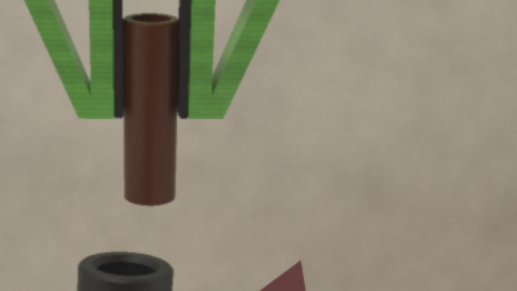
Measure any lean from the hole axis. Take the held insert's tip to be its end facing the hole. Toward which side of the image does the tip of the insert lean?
Right
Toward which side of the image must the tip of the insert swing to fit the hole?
Left
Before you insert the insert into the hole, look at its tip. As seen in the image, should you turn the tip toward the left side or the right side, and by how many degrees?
The left side, 3 degrees
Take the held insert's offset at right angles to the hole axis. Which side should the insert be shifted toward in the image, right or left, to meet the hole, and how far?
Left, 2.7 mm
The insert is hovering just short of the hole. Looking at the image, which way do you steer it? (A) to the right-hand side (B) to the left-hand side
B
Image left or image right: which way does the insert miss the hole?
Image right
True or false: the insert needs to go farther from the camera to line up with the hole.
False
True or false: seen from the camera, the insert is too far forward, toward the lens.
False
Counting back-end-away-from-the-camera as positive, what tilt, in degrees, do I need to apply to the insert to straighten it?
8 degrees
